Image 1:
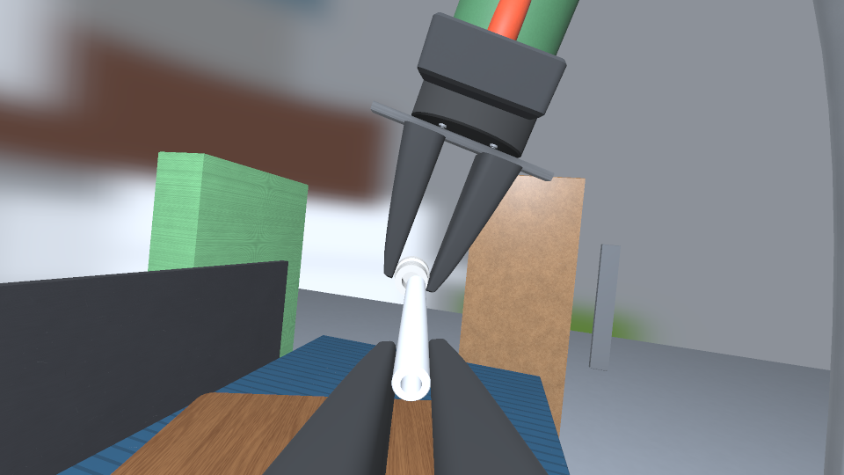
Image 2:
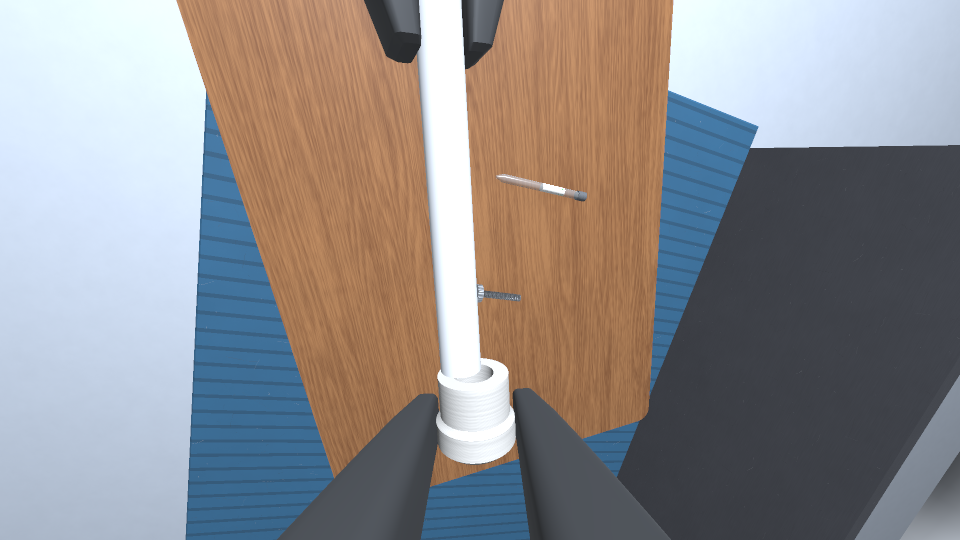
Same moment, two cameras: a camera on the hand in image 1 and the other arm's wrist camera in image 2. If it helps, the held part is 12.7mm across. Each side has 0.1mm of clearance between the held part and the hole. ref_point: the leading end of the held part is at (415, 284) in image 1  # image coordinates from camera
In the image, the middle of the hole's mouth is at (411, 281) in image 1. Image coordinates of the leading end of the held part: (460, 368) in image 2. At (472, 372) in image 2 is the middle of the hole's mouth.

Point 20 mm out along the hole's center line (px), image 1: (410, 290)
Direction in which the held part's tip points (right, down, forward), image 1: [0.00, -0.14, 0.99]
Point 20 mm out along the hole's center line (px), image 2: (469, 311)
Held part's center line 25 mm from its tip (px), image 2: (455, 291)
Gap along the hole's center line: 1 mm
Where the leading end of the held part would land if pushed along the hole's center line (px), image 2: (461, 372)
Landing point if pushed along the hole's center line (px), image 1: (416, 284)
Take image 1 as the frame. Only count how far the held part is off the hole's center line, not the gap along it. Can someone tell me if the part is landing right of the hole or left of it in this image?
It's landing right of it.
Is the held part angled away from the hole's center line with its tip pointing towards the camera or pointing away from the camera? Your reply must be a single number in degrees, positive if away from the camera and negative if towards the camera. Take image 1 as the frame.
0.5
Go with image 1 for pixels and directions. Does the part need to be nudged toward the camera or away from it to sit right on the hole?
Toward it
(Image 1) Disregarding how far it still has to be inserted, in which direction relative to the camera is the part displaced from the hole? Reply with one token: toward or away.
away
